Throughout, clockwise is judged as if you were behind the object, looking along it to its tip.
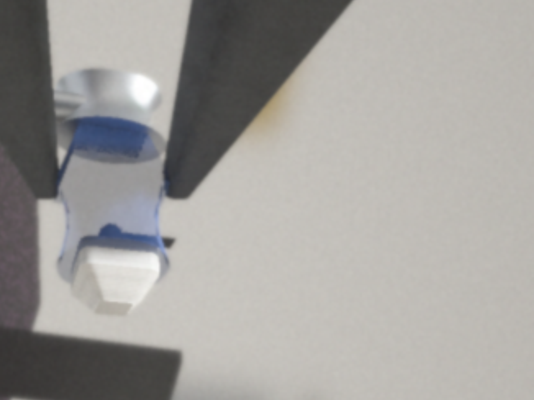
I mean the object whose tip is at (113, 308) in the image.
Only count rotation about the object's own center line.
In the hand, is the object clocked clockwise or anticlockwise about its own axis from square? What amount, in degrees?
Anticlockwise, 10.4°
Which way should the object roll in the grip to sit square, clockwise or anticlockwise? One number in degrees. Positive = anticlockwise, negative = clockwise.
-10.4
